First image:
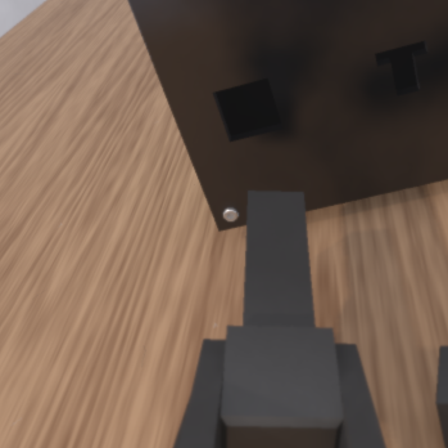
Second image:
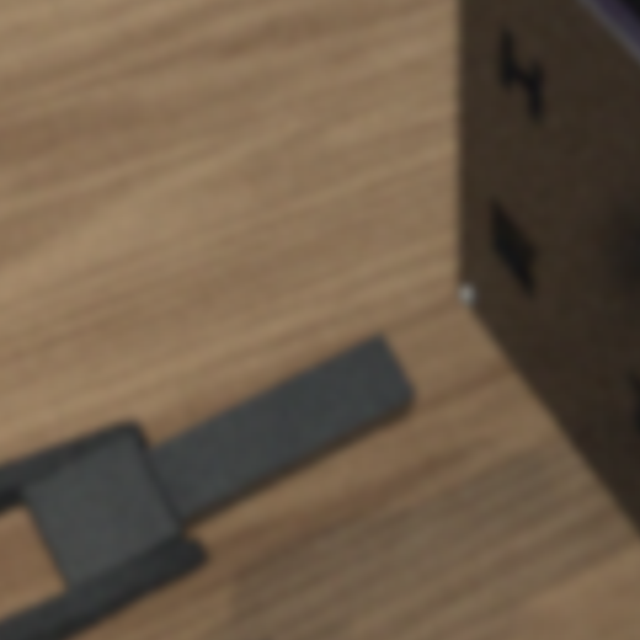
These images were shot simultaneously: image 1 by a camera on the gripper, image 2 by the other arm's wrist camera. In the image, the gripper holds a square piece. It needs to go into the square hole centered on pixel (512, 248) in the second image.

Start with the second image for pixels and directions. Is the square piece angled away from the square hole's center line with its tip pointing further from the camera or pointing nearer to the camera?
nearer
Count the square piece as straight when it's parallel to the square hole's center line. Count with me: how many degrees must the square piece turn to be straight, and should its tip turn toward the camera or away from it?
2 degrees, away from the camera.
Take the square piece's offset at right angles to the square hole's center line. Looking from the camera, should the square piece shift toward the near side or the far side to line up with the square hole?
Near side
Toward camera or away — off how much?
12.4 mm away from the camera.
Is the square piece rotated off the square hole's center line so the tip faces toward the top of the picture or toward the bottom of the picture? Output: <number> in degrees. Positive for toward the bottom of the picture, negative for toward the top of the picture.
-1
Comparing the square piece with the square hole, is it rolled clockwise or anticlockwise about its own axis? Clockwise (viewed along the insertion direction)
clockwise
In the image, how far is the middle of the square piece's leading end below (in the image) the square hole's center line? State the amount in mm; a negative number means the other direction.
11.3
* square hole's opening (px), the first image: [248, 111]
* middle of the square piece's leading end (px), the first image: [274, 213]
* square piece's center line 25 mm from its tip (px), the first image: [276, 283]
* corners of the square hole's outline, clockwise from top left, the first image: [212, 92], [267, 77], [283, 128], [229, 142]
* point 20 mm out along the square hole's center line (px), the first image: [245, 146]
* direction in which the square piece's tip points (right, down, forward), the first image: [0.01, -0.56, 0.83]
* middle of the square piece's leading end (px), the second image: [397, 373]
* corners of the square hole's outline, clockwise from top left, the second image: [491, 192], [537, 249], [533, 302], [489, 247]
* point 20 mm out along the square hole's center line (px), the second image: [414, 294]
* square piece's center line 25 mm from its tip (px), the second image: [271, 438]
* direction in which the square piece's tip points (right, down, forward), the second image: [0.84, -0.44, 0.33]
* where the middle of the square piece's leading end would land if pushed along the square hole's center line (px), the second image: [517, 314]
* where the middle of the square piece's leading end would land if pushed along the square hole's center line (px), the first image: [274, 161]
